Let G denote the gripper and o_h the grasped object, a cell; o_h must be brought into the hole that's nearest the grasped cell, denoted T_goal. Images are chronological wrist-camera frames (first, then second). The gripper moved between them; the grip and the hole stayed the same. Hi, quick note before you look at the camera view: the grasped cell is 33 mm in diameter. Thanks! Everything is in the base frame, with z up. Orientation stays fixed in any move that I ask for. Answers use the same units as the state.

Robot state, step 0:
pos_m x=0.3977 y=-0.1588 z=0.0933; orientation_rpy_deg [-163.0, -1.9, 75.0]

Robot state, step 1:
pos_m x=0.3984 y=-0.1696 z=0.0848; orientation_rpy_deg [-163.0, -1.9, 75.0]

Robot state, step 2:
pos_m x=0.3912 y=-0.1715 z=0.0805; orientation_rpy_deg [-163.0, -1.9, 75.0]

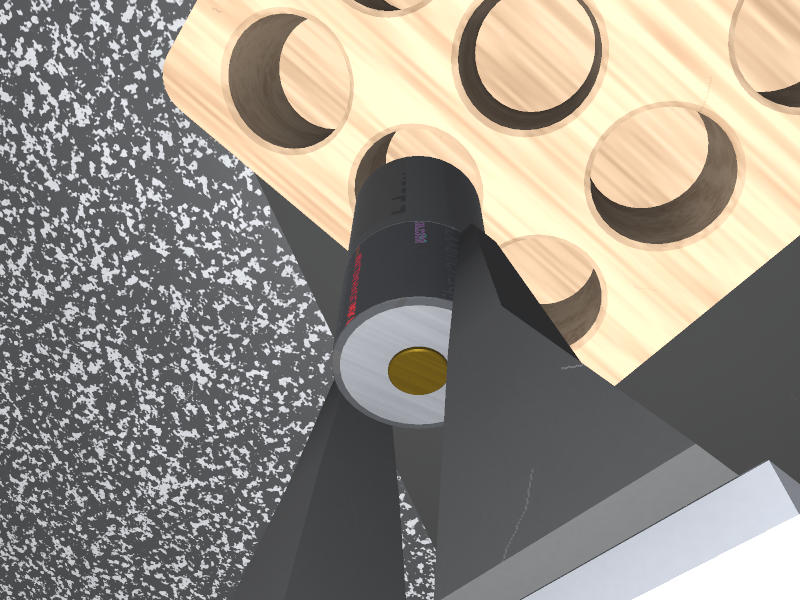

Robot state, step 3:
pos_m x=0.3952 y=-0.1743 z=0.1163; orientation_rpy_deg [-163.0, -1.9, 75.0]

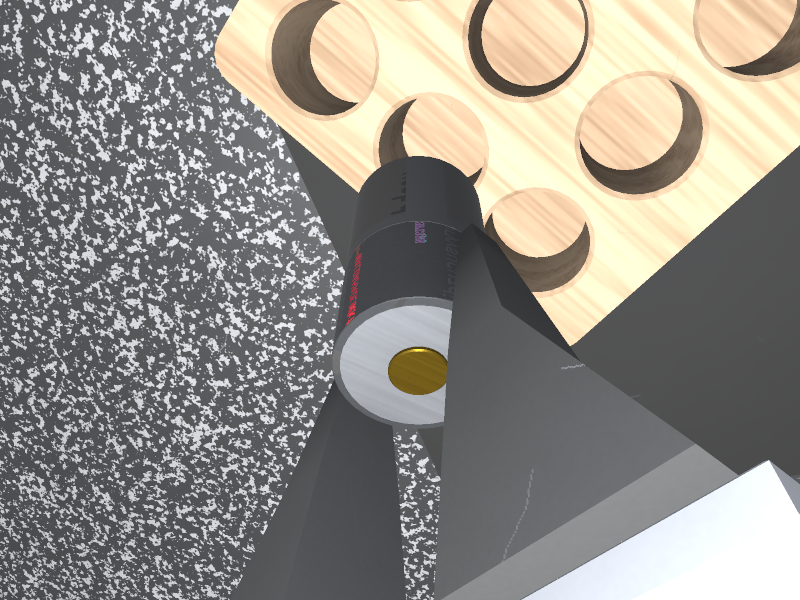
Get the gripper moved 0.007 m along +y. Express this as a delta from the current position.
x=0.0000 y=0.0070 z=0.0000

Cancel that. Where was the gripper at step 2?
x=0.3912 y=-0.1715 z=0.0805

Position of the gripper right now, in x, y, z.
x=0.3952 y=-0.1743 z=0.1163
